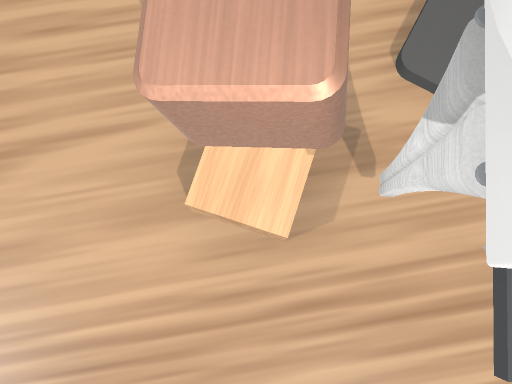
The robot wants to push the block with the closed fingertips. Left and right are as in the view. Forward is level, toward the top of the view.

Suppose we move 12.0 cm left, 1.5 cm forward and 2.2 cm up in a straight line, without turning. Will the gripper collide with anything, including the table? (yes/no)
yes
